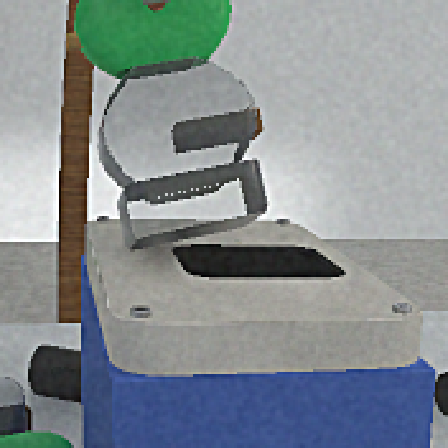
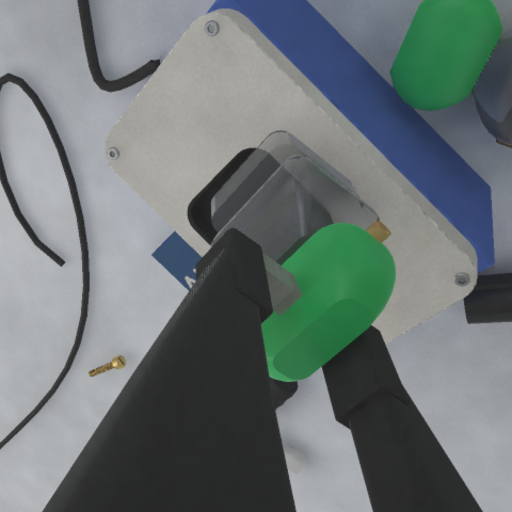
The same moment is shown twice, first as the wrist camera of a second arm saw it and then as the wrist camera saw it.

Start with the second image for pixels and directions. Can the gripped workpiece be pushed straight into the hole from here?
No. Swing the gripped workpiece's tail end 21.4° to the left, pivoting on its tip. Move the gripped workpiece 8.4 mm to the left and 12.7 mm toward the bottom of the picture. Then slide it straight in.
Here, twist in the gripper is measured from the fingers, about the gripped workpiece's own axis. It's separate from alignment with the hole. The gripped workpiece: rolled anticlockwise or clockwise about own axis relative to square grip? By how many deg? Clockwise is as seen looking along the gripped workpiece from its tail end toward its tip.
0.0°
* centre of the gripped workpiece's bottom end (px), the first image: (195, 231)
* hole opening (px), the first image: (255, 260)
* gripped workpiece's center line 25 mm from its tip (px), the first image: (173, 127)
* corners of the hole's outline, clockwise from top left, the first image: (171, 245), (307, 246), (349, 277), (194, 278)
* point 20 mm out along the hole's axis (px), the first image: (260, 177)
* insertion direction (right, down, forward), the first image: [-0.09, 0.98, 0.18]
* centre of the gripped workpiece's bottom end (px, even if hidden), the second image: (281, 196)
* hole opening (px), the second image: (256, 220)
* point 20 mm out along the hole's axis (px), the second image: (236, 249)
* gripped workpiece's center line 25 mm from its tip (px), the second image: (293, 239)
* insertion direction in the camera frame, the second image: [0.40, -0.47, 0.79]
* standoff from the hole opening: 7.1 mm
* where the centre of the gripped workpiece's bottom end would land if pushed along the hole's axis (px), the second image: (287, 187)
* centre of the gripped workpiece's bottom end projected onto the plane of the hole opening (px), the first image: (194, 261)
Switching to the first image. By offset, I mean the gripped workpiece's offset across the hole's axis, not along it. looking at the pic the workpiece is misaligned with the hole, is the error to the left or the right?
to the left
